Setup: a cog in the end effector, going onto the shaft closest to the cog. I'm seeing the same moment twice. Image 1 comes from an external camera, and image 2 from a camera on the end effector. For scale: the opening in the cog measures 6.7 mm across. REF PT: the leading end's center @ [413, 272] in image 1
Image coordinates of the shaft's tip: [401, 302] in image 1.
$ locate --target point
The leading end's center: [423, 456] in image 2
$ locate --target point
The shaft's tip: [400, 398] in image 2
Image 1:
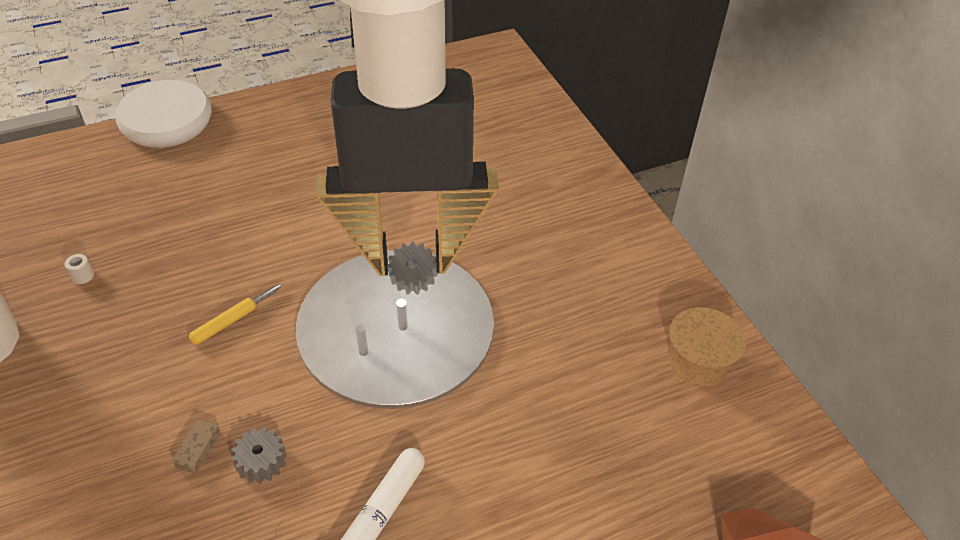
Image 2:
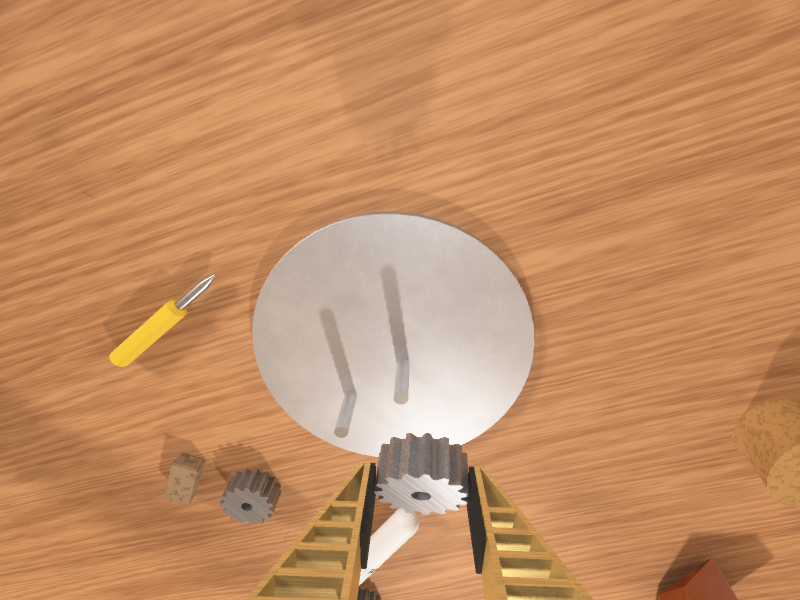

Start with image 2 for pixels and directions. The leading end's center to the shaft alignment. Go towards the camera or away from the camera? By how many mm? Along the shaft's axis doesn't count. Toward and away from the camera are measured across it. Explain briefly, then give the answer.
Image 2: leading end at [423, 456], shaft at [400, 398]
Image 1: leading end at [413, 272], shaft at [401, 302]
Let g be the gap along the axis, d the offset away from image 2's camera, and s the offset to the right in image 2
s ≈ 9.2 mm
In image 2 it looks 19.4 mm out along the axis: 0.63 g + 0.78 d - 0.03 s = 19.4
In image 1 it looks 18.9 mm out along the axis: 0.64 g - 0.77 d - 0.03 s = 18.9
Solving: g = 30.6 mm, d = 0.5 mm
Answer: 0.5 mm towards

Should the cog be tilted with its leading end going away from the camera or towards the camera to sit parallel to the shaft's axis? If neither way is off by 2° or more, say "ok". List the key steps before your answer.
If it were straight, the cog would be seen about 47° from end-on
It's seen about 63° from end-on
Its rear end leans 63 - 47 = 16° away from the camera, so its leading end points towards the camera
Answer: away

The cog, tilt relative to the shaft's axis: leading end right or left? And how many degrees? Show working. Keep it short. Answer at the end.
Leading end at [423, 456]
10 mm back along its center line: [421, 484]
If it were straight, that would be at [423, 479]
The difference has a component of 1.4 px left
At about 2.98 px/mm, that's 1.4 / 2.98 = 0.5 mm
Its rear end leans asin(0.5 / 10) = 3° that way, so its leading end points right
Answer: 3° right
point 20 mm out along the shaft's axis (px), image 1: [399, 283]
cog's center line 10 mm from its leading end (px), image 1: [412, 266]
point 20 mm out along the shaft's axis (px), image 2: [398, 432]
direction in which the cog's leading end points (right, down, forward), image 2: [0.07, -0.64, 0.76]
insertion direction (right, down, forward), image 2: [0.02, -0.40, 0.92]
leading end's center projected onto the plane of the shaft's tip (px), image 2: [422, 400]
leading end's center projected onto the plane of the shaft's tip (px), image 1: [415, 302]
